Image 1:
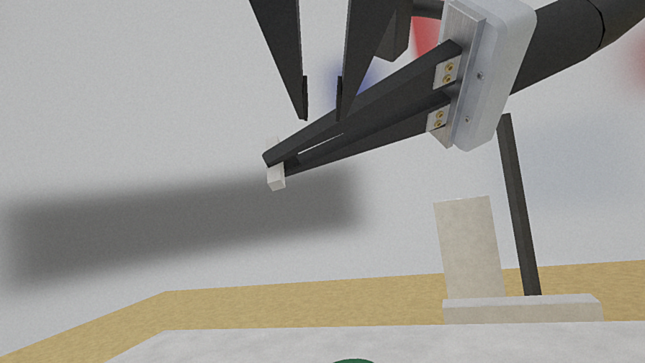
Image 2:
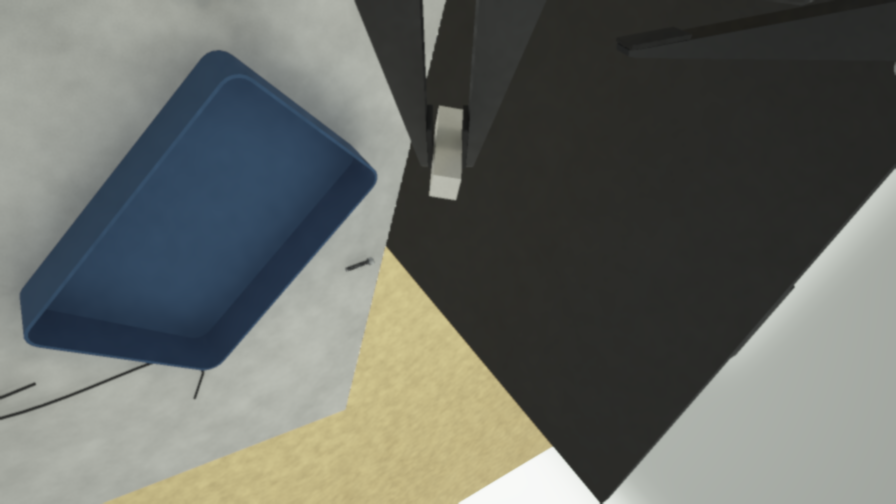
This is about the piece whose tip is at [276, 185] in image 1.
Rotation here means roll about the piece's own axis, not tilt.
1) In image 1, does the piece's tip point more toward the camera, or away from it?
Toward
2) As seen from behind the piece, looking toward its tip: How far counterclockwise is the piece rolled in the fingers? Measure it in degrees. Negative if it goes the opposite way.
-9
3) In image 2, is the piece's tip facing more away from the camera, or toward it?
Away
